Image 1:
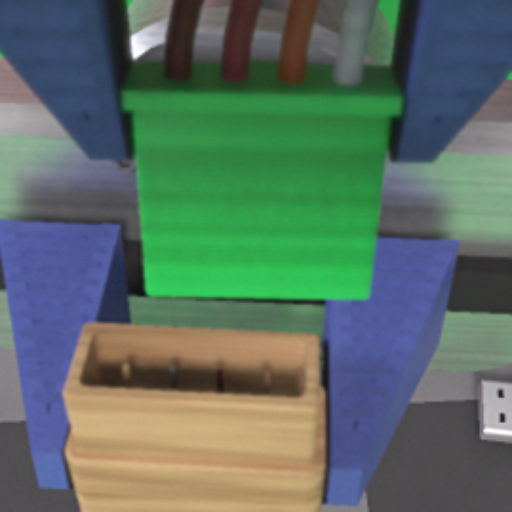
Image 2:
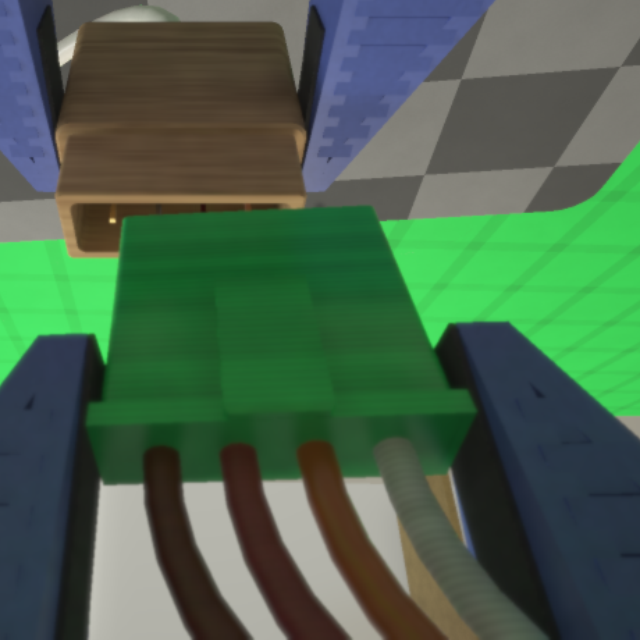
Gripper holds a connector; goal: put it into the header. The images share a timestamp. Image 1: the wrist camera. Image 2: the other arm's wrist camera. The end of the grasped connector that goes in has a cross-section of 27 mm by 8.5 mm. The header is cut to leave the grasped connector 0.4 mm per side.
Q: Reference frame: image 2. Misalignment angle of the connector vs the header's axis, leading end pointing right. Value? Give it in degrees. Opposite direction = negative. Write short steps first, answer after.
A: Leading end at (246, 239)
20 mm back along its center line: (267, 386)
If it were straight, that would be at (262, 404)
The difference has a component of 3.1 px right
At about 11.44 px/mm, that's 3.1 / 11.44 = 0.3 mm
Its tail end leans asin(0.3 / 20) = 1° that way, so its leading end points left
Answer: -1
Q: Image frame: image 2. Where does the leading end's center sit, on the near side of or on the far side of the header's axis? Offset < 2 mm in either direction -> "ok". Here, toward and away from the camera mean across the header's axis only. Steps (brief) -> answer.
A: Image 2: leading end at (246, 239), header at (180, 228)
Image 1: leading end at (258, 279), header at (195, 362)
Let g be the gap along the axis, d the offset away from image 2's camera, and s the offset to the right in image 2
s ≈ 7.8 mm
In image 2 it looks 1.2 mm out along the axis: 0.73 g + 0.69 d - 0.05 s = 1.2
In image 1 it looks 9.7 mm out along the axis: 0.65 g - 0.76 d - 0.08 s = 9.7
Solving: g = 8.3 mm, d = -6.5 mm
Answer: Near side
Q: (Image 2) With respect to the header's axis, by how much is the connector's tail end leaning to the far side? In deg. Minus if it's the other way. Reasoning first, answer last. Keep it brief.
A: Leading end at (246, 239)
20 mm back along its center line: (267, 386)
If it were straight, that would be at (262, 404)
The difference has a component of 15.5 px to the near side
At about 5.34 px/mm, that's 15.5 / 5.34 = 2.9 mm
Its tail end leans asin(2.9 / 20) = 8° that way, so its leading end points to the far side
Answer: -8
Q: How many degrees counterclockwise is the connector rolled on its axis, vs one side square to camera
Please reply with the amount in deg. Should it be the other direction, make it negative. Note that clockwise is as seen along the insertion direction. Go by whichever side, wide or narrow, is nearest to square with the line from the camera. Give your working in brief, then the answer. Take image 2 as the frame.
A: Across its leading end, its midline runs from (126, 245) to (368, 234)
Square to the camera, that would run from (129, 256) to (370, 222)
So it's rolled about 7° clockwise
Answer: -7
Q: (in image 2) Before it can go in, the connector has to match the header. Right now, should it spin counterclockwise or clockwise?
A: clockwise
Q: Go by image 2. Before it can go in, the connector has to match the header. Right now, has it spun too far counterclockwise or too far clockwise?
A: counterclockwise
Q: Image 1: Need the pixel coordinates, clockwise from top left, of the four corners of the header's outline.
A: (93, 329), (307, 340), (305, 398), (77, 386)
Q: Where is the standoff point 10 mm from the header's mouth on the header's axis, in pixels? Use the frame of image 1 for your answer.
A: (191, 306)
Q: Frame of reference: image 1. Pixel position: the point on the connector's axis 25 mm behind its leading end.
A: (262, 88)
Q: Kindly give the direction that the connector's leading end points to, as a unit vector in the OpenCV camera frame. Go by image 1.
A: [-0.02, 0.83, 0.56]
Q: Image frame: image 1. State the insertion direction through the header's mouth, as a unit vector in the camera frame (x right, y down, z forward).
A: [-0.01, 0.74, 0.67]
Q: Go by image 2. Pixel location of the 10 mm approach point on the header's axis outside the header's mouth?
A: (180, 290)
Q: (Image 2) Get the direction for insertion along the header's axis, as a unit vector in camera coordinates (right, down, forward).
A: [0.00, -0.77, 0.64]
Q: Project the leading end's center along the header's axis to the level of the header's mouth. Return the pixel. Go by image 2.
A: (241, 188)
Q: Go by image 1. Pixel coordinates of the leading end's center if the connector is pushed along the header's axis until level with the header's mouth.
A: (257, 324)
